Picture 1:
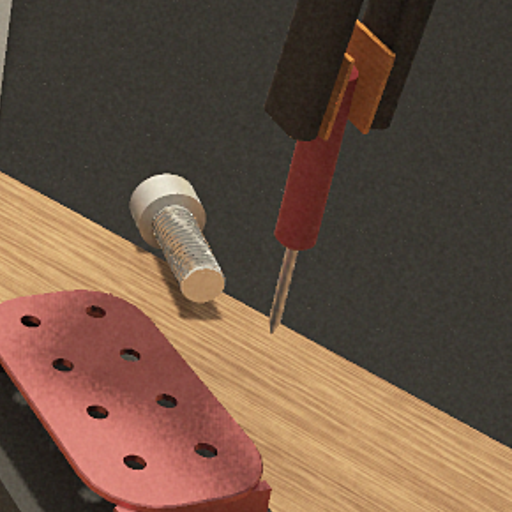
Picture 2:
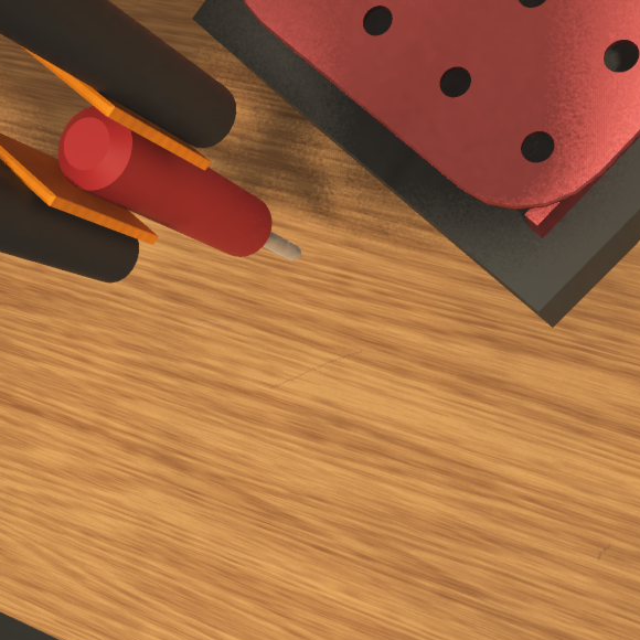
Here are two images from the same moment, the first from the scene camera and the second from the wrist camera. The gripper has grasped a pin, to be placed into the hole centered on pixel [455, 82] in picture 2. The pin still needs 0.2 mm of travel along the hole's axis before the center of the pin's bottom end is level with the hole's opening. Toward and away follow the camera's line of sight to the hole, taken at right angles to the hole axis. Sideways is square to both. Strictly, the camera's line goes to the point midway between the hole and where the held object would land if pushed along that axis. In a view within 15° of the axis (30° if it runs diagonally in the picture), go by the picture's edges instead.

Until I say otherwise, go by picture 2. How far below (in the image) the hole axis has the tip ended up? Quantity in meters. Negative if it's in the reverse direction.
0.030

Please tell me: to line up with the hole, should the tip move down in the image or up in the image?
up

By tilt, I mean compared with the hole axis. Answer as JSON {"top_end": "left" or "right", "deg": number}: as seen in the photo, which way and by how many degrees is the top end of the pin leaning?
{"top_end": "left", "deg": 2}

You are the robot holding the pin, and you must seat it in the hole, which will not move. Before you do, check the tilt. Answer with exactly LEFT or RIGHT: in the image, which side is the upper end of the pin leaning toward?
LEFT

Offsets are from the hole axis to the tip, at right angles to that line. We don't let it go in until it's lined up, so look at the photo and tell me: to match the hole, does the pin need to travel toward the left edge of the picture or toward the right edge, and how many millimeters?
Toward the right edge, 28 mm

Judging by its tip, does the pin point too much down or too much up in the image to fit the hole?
down
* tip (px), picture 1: (271,334)
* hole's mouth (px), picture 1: (129,354)
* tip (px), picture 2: (300,256)
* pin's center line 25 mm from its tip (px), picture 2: (256,233)
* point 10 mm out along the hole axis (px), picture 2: (448,66)
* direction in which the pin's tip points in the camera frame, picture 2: [0.46, 0.01, 0.89]
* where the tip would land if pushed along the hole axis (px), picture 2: (300,256)
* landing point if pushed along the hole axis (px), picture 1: (271,334)

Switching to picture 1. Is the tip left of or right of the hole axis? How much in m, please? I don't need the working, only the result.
0.034 m right
